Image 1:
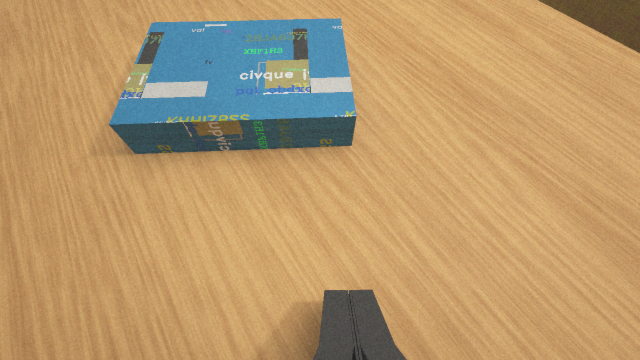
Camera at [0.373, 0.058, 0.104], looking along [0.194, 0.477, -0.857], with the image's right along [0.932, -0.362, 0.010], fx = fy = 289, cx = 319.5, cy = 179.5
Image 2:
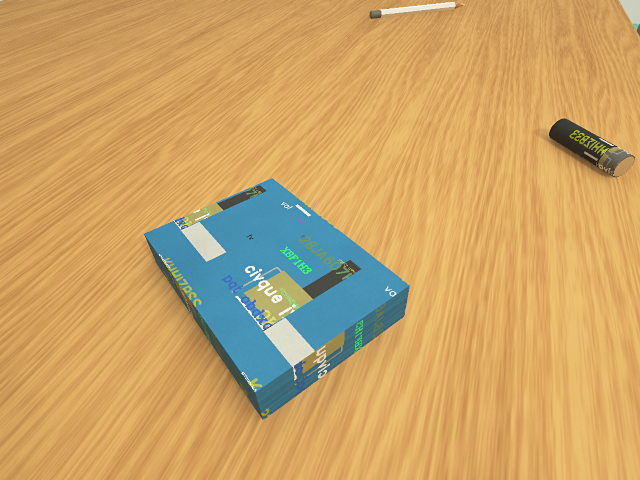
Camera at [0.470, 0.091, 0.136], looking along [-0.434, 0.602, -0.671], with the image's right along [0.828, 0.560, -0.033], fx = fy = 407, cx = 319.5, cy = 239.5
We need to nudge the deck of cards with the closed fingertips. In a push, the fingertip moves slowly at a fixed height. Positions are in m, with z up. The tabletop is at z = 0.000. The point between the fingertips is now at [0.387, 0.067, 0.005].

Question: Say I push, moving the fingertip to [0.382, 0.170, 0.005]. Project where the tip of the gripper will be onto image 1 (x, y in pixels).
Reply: [251, 94]

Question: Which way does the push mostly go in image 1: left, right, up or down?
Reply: up

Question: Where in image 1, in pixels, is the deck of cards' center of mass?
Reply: [246, 80]

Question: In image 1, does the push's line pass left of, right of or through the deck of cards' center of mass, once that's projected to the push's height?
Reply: Through it

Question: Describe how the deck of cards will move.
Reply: It slides along with almost no turn.
